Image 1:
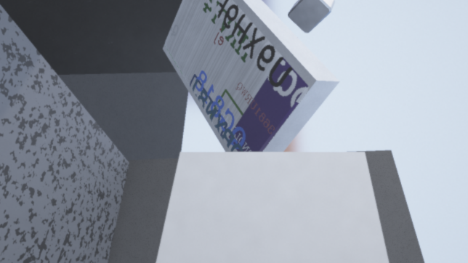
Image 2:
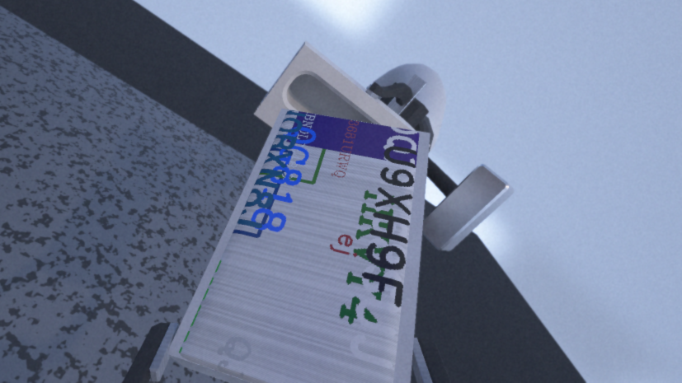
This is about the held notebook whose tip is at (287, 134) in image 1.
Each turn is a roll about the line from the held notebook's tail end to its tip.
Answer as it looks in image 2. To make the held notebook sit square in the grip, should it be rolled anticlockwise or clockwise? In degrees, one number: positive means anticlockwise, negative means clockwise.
-4
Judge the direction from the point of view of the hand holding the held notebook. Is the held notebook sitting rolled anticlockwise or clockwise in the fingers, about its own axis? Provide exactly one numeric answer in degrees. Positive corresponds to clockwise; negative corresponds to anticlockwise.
-4
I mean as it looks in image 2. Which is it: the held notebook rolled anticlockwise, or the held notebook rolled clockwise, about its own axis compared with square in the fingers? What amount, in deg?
4 deg anticlockwise
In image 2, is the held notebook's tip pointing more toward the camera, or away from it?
away
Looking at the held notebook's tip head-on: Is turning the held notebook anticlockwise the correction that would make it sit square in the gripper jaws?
yes
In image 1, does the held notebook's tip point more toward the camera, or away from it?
toward
